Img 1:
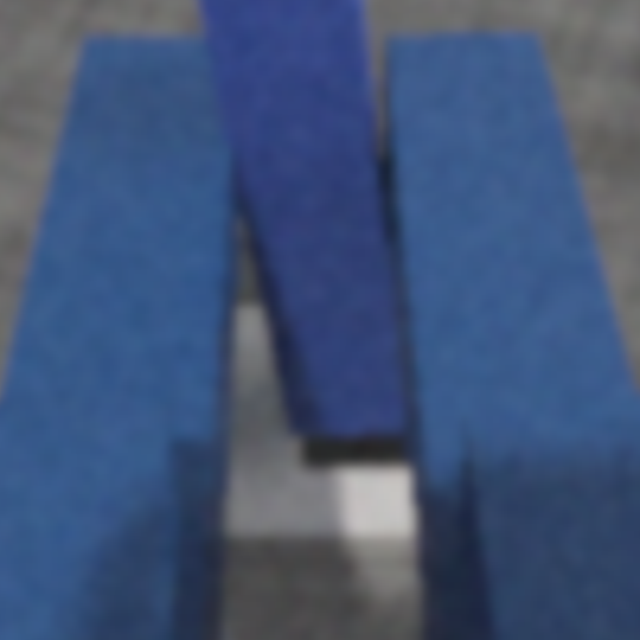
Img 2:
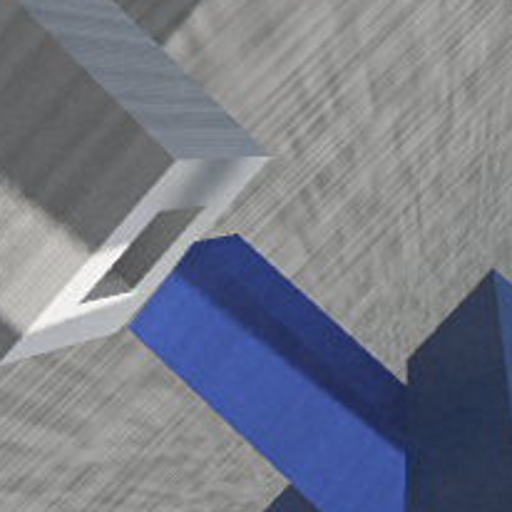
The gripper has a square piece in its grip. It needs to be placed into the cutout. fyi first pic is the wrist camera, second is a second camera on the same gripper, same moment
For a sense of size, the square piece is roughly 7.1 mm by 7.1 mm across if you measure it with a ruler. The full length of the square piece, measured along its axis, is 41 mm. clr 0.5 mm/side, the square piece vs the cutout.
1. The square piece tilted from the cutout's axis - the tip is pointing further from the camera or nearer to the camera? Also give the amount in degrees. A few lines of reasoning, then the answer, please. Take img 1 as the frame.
Tip at [347, 385]
30 mm back along its center line: [294, 61]
If it were straight, that would be at [330, 51]
The difference has a component of 8.1 px nearer to the camera
At about 14.69 px/mm, that's 8.1 / 14.69 = 0.6 mm
Its back end leans asin(0.6 / 30) = 1° that way, so its tip points further from the camera
=> 1 deg further

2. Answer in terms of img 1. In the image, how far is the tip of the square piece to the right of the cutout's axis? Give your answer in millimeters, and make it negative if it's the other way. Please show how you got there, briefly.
Tip at [347, 385], cutout at [358, 416]
Gap along the axis ≈ 3.1 mm
Pushed straight in, it lands at [348, 412]
Its miss has a component of 9.4 px to the left
Scale that way ≈ 16.38 px/mm
Offset = 9.4 / 16.38 = 0.6 mm
=> -0.6

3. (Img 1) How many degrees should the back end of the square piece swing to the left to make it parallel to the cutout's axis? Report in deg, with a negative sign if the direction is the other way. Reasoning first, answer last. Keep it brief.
Tip at [347, 385]
30 mm back along its center line: [294, 61]
If it were straight, that would be at [330, 51]
The difference has a component of 36.3 px to the left
At about 20.33 px/mm, that's 36.3 / 20.33 = 1.8 mm
Its back end leans asin(1.8 / 30) = 3° that way, so its tip points to the right
=> -3

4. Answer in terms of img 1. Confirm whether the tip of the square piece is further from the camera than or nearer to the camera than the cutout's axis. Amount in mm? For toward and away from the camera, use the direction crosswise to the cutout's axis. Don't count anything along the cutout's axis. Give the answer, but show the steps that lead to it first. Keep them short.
Img 1: tip at [347, 385], cutout at [358, 416]
Img 2: tip at [183, 279], cutout at [144, 253]
Let g be the gap along the axis, d the offset away from img 1's camera, and s the offset to the right in img 1
s ≈ -0.6 mm
In img 1 it looks 1.9 mm out along the axis: 0.54 g + 0.84 d = 1.9
In img 2 it looks 3.0 mm out along the axis: 0.97 g + 0.23 d + 0.09 s = 3.0
Solving: g = 3.1 mm, d = 0.3 mm
=> 0.3 mm further
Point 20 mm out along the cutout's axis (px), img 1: [349, 219]
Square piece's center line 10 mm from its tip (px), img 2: [294, 381]
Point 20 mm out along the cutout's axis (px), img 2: [358, 474]
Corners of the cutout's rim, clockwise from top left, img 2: [158, 211], [207, 205], [130, 292], [76, 305]
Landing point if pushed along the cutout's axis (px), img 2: [151, 246]
